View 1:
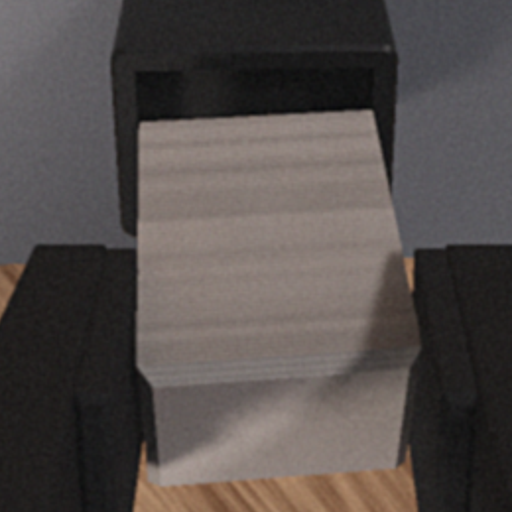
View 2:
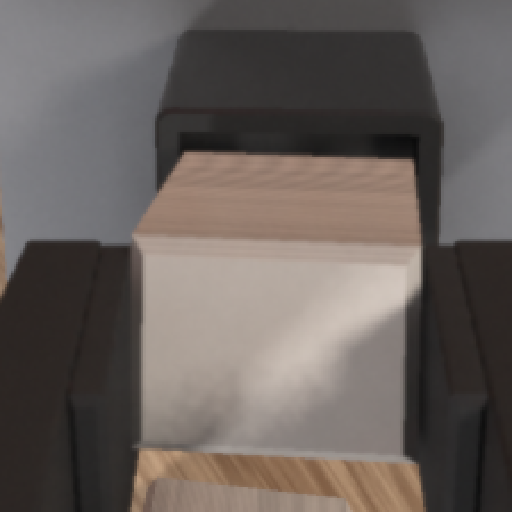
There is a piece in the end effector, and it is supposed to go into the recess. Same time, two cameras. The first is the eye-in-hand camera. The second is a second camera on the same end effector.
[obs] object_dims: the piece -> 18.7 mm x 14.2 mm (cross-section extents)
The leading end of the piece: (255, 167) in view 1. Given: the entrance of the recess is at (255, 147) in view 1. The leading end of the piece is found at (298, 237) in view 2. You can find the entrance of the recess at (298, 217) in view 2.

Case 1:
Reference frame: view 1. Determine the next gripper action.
Tilt the piece's back end 3.5° left and 12.1° towards the camera, pivoting on its leading end. Then slide it straight in.
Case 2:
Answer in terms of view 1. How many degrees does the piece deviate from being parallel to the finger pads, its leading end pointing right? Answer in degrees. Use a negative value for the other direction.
-4.9
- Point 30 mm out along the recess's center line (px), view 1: (259, 423)
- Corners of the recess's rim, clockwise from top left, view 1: (134, 70), (374, 67), (368, 218), (142, 221)
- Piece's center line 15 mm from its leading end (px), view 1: (270, 321)
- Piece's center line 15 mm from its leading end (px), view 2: (283, 304)
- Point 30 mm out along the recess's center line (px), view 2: (294, 462)
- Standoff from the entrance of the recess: 3.1 mm
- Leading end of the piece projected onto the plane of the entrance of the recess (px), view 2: (298, 218)
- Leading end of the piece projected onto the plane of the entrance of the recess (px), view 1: (255, 146)
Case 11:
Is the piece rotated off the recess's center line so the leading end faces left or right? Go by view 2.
Right
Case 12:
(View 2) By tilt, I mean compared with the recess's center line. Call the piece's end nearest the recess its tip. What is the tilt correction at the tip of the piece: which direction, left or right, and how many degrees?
Left, 3.7°
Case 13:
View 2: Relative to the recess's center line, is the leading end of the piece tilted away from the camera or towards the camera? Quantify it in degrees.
12.0° away
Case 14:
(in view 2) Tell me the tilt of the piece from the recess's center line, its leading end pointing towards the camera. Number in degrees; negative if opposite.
-12.0
